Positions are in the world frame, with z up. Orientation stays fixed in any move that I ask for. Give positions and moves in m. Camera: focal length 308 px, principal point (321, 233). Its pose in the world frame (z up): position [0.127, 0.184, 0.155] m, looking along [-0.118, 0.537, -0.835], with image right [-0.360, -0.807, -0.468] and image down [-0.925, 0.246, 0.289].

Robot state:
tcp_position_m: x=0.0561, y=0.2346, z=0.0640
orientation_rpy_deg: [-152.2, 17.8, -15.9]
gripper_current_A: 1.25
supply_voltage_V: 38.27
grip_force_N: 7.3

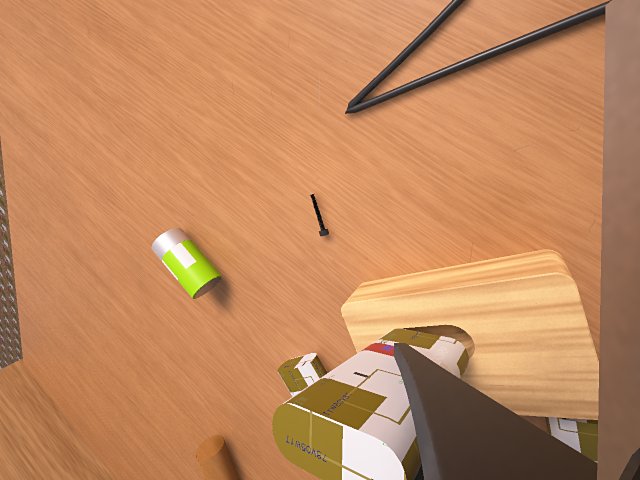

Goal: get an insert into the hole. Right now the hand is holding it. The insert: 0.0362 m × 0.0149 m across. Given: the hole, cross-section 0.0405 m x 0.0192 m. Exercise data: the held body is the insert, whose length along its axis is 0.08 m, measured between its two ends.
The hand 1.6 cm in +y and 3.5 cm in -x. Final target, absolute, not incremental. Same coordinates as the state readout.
x=0.0211, y=0.2506, z=0.0640
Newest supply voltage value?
38.27 V
